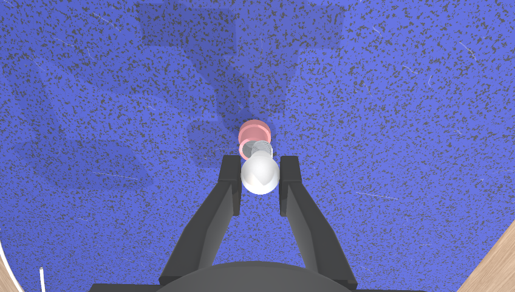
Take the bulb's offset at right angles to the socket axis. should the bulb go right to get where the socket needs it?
no
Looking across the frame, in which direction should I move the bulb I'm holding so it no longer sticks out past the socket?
To the left.
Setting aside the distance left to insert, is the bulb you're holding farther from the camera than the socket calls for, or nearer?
Nearer
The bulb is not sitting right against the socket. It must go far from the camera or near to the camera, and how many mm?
Far from the camera, by 3 mm.
